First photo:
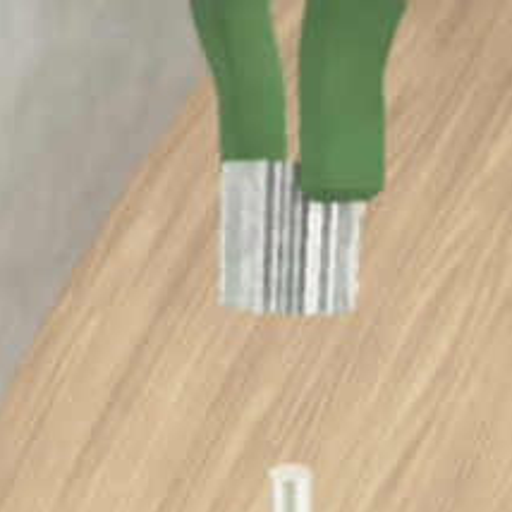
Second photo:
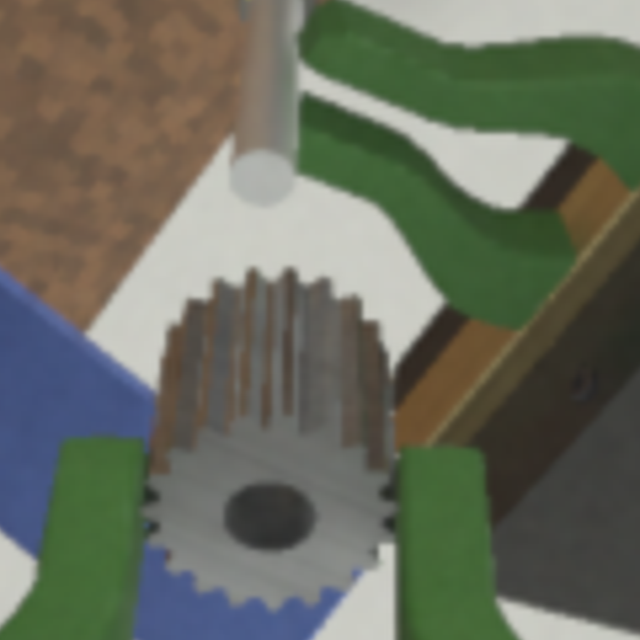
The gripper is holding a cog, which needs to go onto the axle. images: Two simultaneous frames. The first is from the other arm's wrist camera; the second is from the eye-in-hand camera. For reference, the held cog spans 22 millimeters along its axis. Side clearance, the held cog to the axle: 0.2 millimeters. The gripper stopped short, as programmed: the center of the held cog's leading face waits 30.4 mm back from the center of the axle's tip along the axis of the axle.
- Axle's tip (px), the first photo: (289, 472)
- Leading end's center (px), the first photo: (287, 302)
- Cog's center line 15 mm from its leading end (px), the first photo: (291, 208)
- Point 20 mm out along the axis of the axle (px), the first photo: (286, 361)
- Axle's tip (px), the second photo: (262, 179)
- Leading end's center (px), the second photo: (275, 362)
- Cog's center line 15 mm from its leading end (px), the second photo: (271, 463)
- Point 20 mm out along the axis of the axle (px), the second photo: (253, 288)
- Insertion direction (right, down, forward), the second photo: [0.02, -0.66, 0.75]
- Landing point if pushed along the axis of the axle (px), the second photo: (285, 185)
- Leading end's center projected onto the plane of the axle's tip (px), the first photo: (292, 478)
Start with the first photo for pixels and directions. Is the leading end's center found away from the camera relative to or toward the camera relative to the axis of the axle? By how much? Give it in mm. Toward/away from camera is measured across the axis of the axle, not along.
Toward, 2.7 mm
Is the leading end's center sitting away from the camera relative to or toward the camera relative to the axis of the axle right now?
Toward
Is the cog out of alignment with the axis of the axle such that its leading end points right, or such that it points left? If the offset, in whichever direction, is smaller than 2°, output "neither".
Left
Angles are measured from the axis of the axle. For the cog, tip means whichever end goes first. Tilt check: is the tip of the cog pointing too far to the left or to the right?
left
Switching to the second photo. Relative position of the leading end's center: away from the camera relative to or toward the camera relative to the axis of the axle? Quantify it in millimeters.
Away, 0.7 mm
